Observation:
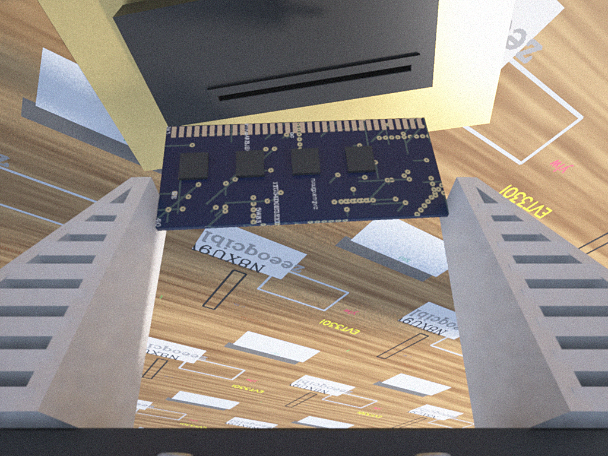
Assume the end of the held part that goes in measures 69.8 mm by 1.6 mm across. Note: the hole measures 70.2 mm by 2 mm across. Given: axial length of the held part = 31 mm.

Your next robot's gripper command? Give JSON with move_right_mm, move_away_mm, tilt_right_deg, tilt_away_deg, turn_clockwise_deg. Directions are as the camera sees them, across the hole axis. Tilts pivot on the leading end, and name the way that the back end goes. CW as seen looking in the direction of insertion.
{"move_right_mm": 4.2, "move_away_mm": 10.6, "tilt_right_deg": -4, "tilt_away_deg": -15, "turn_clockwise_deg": -11}
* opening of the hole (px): (311, 84)
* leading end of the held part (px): (297, 123)
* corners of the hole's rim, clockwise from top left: (220, 96), (408, 65), (408, 71), (221, 101)
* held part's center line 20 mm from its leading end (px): (302, 185)
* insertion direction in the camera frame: [0.00, -0.75, 0.66]
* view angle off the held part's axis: 48.5°
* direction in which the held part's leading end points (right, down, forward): [-0.07, -0.89, 0.45]
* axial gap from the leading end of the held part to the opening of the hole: 40.5 mm
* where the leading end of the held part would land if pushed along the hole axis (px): (299, 54)
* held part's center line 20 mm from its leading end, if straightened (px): (296, 171)
